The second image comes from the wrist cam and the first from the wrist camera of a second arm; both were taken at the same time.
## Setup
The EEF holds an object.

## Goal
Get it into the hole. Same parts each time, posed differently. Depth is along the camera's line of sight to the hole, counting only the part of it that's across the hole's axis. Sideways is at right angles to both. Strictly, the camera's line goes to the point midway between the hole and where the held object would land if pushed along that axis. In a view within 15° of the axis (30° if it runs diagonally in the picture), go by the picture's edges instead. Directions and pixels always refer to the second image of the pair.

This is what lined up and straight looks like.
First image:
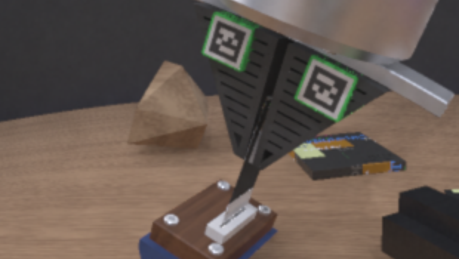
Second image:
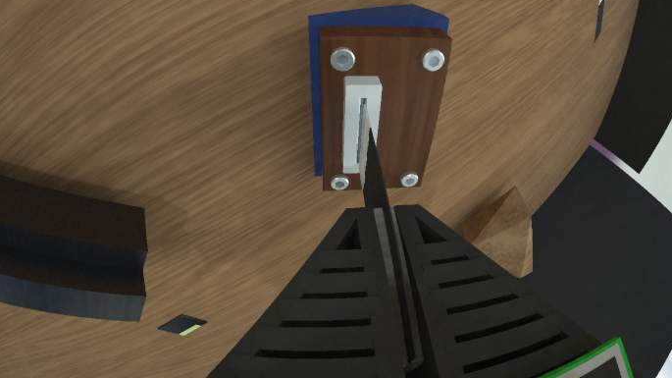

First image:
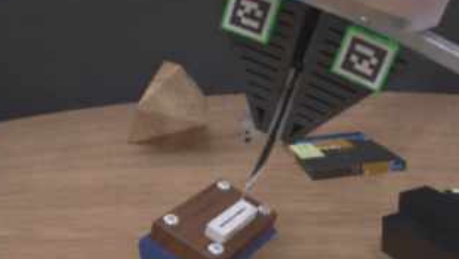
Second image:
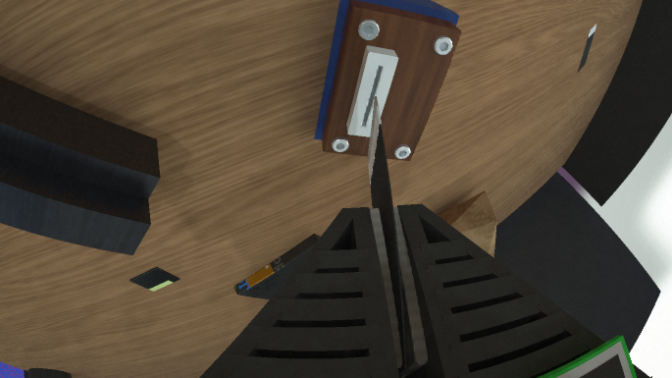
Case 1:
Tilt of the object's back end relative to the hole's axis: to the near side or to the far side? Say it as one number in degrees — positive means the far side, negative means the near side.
3.6
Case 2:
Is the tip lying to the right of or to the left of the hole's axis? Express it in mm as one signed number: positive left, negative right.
2.1
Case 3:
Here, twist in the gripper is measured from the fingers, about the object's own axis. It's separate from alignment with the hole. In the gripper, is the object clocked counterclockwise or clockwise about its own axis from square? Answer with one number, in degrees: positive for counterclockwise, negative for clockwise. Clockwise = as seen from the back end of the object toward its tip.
0.2
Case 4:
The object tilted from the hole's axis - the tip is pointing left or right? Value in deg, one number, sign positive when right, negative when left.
3.5
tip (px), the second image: (371, 129)
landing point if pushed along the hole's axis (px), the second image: (364, 96)

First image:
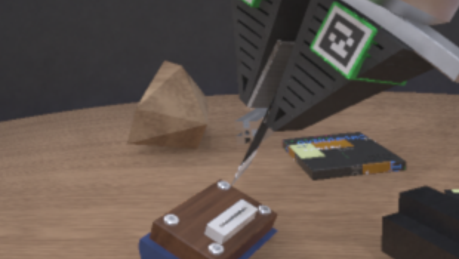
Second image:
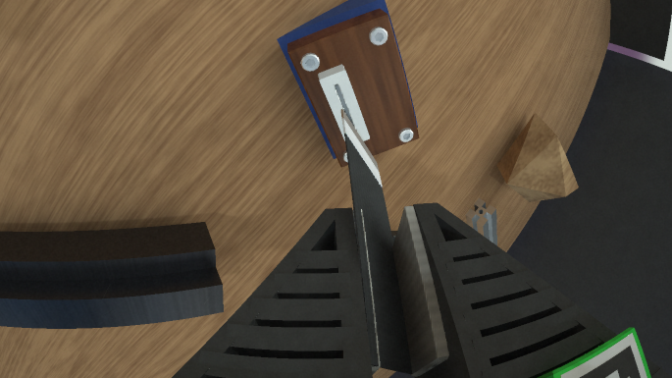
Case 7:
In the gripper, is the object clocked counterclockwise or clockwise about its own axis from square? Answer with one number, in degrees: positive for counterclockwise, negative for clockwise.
29.5
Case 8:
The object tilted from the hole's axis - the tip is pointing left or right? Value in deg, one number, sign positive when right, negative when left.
5.4
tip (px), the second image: (360, 138)
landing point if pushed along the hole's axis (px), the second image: (344, 95)
